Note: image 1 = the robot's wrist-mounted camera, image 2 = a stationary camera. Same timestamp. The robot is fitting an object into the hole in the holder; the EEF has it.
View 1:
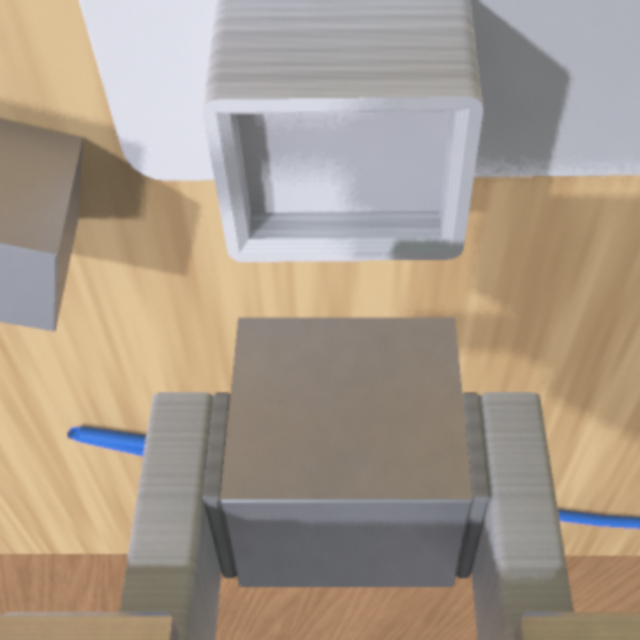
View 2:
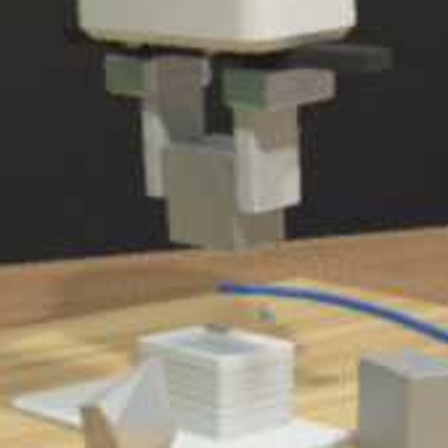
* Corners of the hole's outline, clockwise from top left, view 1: (229, 121), (456, 119), (442, 244), (248, 246)
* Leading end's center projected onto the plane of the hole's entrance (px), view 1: (346, 212)
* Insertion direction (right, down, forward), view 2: [0.00, 0.96, 0.29]
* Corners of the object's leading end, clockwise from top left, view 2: (170, 240), (219, 227), (284, 238), (234, 253)
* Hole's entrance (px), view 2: (215, 341)
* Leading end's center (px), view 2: (227, 239)
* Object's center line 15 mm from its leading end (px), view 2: (224, 192)
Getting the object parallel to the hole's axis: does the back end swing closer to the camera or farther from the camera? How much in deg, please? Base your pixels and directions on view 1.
5 degrees farther
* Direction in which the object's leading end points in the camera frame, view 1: [0.00, -0.82, 0.57]
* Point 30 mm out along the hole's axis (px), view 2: (215, 246)
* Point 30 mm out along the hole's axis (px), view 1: (344, 338)
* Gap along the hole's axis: 0.0315 m
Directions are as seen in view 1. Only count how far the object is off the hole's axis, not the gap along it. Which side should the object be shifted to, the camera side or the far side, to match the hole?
The camera side, 5.2 mm.
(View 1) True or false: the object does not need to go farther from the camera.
True
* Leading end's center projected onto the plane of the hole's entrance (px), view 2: (226, 338)
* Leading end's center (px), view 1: (346, 369)
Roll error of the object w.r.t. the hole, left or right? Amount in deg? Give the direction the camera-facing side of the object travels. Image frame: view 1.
1 degree right
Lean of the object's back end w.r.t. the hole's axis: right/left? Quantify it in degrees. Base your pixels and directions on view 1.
0 degrees
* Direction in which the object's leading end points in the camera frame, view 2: [0.06, 0.93, 0.35]
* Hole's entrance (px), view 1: (344, 187)
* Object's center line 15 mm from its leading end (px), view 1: (346, 452)
